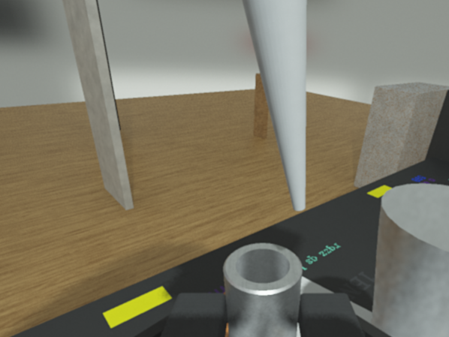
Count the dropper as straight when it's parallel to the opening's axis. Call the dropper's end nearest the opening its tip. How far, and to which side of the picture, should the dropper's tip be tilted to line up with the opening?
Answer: 9° to the left
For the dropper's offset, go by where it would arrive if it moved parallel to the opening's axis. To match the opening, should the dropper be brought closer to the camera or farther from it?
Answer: Farther
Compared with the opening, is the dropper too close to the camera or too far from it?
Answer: Too close
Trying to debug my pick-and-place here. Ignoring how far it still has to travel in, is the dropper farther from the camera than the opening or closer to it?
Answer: Closer
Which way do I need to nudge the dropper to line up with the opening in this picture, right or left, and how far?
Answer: Left, 5.9 mm
